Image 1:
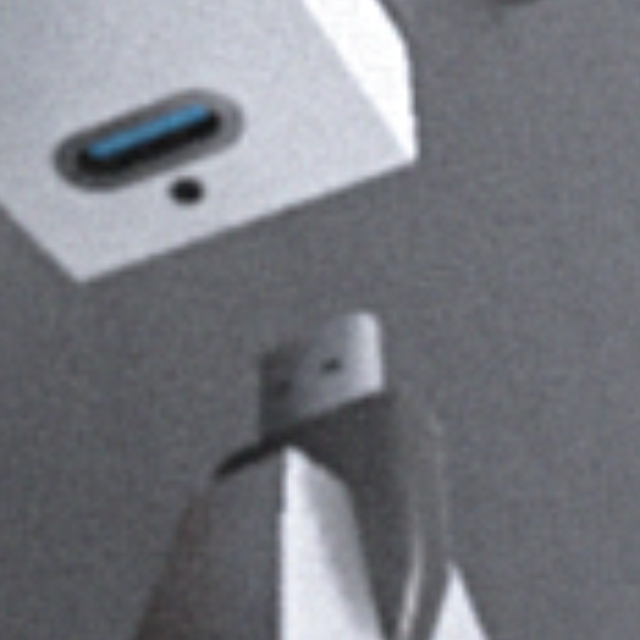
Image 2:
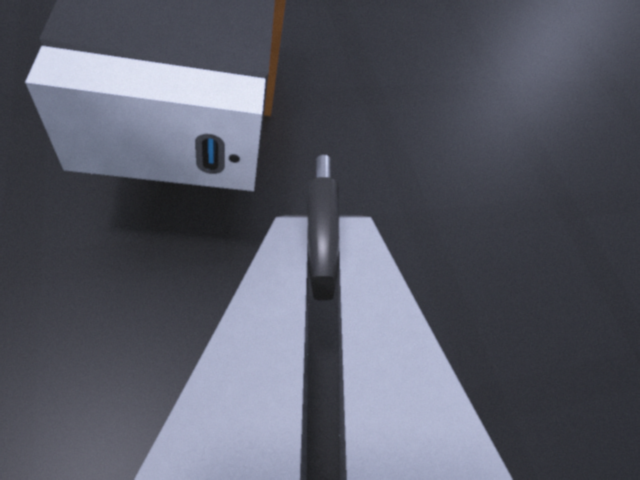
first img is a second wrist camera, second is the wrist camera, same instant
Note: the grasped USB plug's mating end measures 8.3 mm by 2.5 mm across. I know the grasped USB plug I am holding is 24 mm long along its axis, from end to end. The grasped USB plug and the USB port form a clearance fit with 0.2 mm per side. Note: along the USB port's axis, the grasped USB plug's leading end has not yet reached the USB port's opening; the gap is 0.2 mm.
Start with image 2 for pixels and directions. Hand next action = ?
Roll the grasped USB plug 11° clockwise, as seen from its tail end. Shift the grasped USB plug 0.020 m left and 0.001 m towards the camera. Then push it straight in.
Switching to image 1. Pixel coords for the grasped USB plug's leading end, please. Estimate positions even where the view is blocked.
x=316, y=341
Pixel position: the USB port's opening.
x=147, y=142
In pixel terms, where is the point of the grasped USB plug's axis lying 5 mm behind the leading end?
x=320, y=410
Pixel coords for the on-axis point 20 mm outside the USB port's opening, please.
x=149, y=471
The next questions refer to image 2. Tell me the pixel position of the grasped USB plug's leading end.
x=323, y=168
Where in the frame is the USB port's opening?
x=210, y=154
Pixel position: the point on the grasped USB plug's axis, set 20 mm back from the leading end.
x=323, y=266
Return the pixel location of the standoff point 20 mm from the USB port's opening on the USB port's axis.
x=194, y=254
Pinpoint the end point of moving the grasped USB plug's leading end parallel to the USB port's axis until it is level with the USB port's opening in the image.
x=323, y=168
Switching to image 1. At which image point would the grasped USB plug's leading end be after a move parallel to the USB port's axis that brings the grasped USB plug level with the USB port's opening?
x=316, y=339
